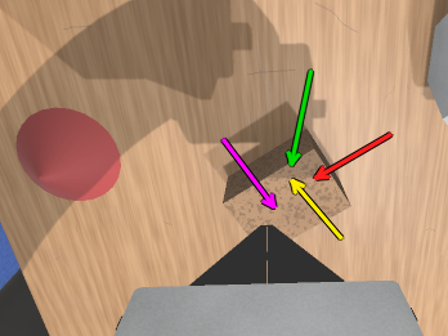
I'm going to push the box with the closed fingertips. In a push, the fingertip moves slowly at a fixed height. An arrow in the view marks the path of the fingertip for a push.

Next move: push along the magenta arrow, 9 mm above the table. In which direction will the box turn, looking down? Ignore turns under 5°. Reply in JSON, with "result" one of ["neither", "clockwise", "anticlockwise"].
{"result": "anticlockwise"}
